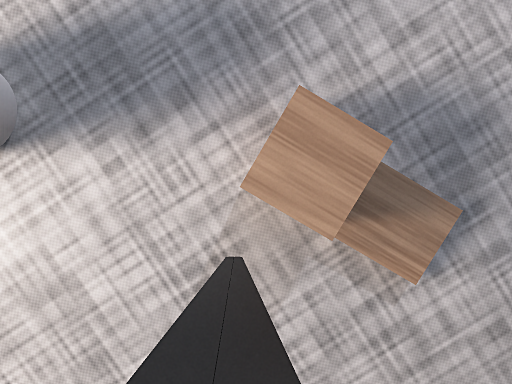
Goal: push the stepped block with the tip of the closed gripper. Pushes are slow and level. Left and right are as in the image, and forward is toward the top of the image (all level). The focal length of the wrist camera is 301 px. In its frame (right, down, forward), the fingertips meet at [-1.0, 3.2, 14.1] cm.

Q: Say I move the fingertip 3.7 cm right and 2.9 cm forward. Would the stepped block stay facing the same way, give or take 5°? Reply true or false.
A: true

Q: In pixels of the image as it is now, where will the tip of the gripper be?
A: [313, 200]

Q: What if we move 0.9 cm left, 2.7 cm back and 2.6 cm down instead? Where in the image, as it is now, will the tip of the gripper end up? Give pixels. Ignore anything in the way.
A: [221, 295]

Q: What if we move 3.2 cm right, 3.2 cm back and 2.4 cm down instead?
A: [295, 305]

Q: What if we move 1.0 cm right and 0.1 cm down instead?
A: [255, 260]

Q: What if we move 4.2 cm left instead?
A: [144, 261]

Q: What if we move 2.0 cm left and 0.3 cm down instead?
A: [193, 259]

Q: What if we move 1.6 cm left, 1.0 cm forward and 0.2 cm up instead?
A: [199, 242]

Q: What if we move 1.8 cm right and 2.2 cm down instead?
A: [270, 249]

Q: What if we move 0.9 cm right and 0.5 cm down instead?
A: [252, 258]
